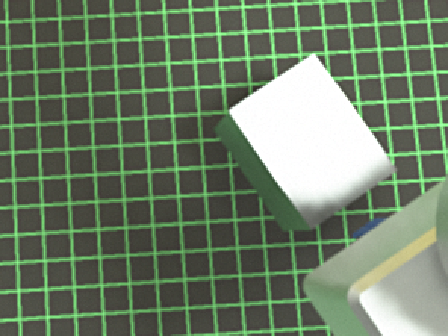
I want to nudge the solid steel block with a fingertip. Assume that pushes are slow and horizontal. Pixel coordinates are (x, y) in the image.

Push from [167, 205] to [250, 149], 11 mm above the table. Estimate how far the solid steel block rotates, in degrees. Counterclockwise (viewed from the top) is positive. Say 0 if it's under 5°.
-20
